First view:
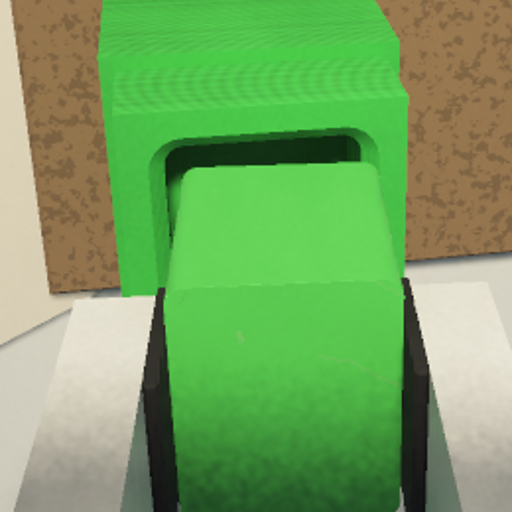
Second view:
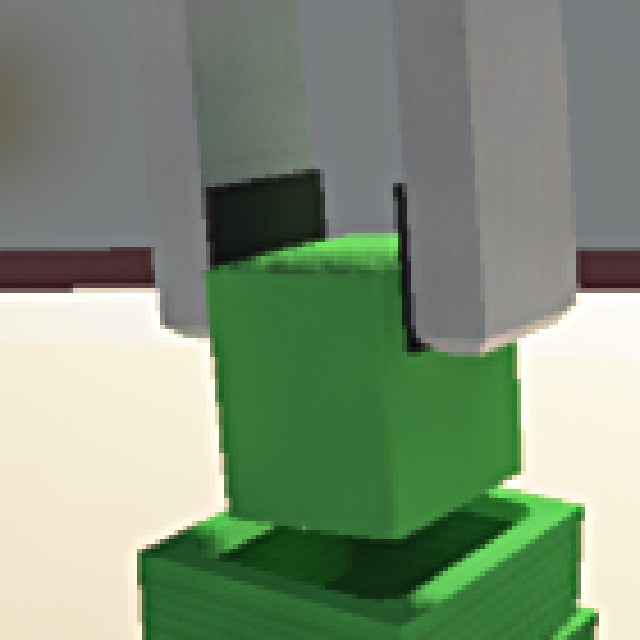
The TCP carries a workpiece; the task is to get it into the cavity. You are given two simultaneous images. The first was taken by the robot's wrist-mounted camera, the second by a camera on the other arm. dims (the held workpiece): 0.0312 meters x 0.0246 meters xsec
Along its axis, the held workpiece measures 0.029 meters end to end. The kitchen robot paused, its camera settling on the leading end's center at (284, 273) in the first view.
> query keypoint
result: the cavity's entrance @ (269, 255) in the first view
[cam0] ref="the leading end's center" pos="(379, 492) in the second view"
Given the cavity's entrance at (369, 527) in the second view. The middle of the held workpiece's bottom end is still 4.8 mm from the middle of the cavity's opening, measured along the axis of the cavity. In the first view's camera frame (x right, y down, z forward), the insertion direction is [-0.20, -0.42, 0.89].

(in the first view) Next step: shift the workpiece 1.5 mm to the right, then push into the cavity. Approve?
No. That move goes the wrong way. Swing the workpiece's rear end 5° to the right and 2° further from the camera, pivoting on its leading end. Move the workpiece 1.5 mm to the left. Then slide it straight in.
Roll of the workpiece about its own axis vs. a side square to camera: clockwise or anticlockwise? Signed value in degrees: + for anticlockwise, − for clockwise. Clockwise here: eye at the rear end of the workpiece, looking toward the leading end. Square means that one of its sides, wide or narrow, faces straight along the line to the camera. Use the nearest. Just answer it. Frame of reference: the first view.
0
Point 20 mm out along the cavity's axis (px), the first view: (286, 340)
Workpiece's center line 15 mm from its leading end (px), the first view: (286, 336)
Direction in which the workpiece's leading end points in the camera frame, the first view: [-0.10, -0.40, 0.91]
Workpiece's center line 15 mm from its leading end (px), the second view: (371, 371)
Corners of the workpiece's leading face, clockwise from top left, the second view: (219, 517), (366, 452), (529, 469), (395, 542)
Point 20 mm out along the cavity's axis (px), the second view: (369, 370)
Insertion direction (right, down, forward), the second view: [0.02, 0.94, 0.35]
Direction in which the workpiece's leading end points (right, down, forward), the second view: [0.08, 0.96, 0.28]
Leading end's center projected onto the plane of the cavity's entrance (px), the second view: (379, 529)
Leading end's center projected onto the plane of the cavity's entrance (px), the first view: (280, 254)
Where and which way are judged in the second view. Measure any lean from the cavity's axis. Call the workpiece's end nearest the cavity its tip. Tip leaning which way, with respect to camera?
Toward the camera.
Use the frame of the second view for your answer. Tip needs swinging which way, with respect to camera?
Away from the camera.
